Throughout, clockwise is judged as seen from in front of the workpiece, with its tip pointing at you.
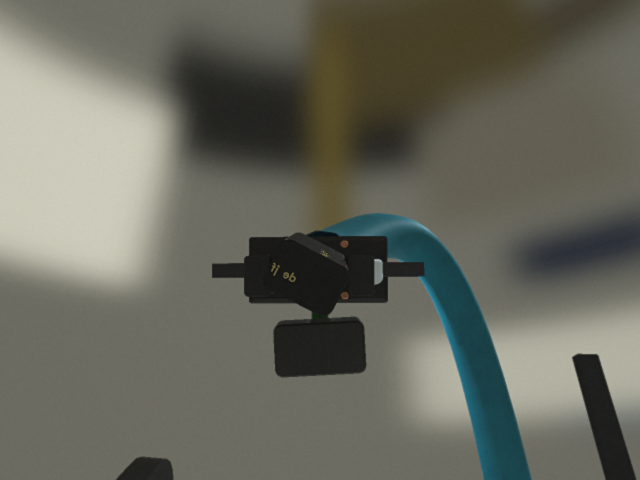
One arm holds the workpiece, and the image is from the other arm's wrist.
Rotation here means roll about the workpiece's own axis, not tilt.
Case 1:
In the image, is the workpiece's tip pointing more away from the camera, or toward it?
toward
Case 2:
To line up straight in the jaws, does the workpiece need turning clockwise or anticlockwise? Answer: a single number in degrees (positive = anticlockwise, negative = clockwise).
28
